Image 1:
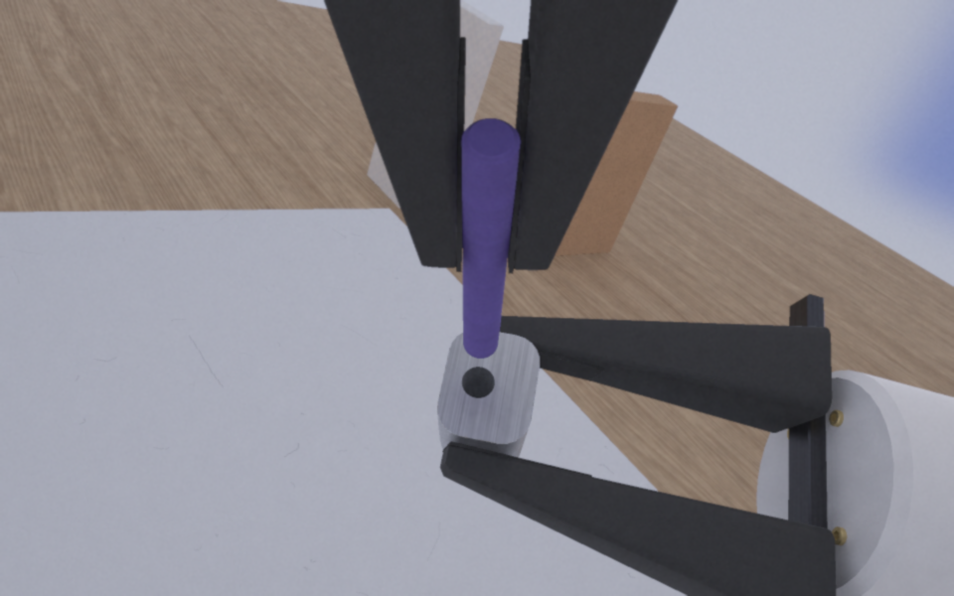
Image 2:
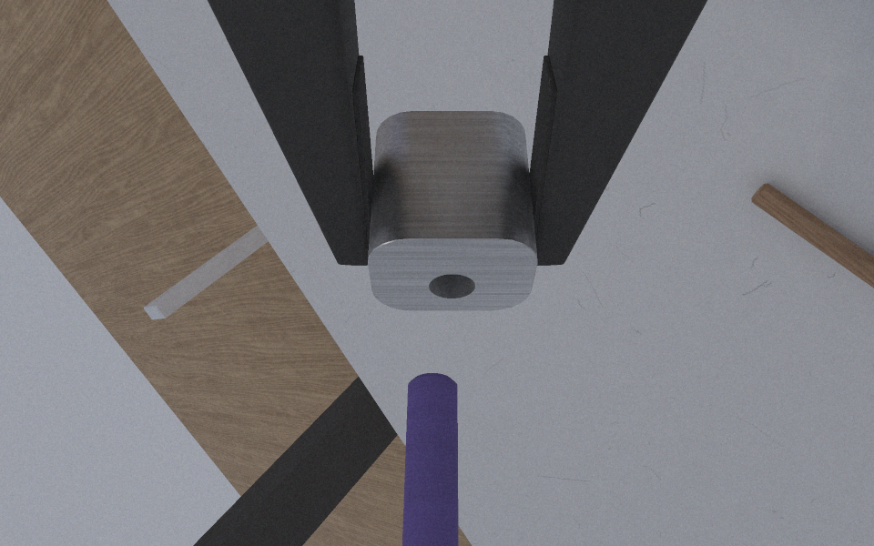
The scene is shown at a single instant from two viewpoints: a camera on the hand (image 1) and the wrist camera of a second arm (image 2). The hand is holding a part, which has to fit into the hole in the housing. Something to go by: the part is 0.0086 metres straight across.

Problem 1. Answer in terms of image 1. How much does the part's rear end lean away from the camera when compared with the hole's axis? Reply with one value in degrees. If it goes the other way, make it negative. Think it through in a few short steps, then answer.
If it were straight, the part would be seen about 21° from end-on
It's seen about 22° from end-on
Its rear end leans 22 - 21 = 1° away from the camera, so its leading end points towards the camera
=> 1

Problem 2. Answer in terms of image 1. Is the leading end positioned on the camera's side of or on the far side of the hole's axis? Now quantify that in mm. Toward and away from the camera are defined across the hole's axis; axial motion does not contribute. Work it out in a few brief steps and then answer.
Image 1: leading end at (480, 343), hole at (478, 382)
Image 2: leading end at (432, 380), hole at (452, 286)
Let g be the gap along the axis, d the offset away from image 1's camera, and s the offset to the right in image 1
s ≈ -0.1 mm
In image 1 it looks 9.4 mm out along the axis: 0.32 g + 0.95 d = 9.4
In image 2 it looks 16.3 mm out along the axis: 0.85 g + 0.05 d - 0.52 s = 16.3
Solving: g = 18.9 mm, d = 3.5 mm
=> 3.5 mm to the far side

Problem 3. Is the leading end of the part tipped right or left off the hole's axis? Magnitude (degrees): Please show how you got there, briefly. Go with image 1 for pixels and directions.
Leading end at (480, 343)
50 mm back along its center line: (485, 240)
If it were straight, that would be at (487, 243)
The difference has a component of 2.0 px left
At about 5.49 px/mm, that's 2.0 / 5.49 = 0.4 mm
Its rear end leans asin(0.4 / 50) = 0° that way
=> 0°
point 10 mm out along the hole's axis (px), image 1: (479, 369)
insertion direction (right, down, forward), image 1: [-0.02, 0.42, 0.91]
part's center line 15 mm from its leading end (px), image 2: (431, 467)
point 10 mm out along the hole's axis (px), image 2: (452, 334)
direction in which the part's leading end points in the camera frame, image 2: [0.01, -0.85, 0.53]
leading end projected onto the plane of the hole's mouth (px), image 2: (433, 288)
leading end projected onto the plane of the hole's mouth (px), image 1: (478, 369)
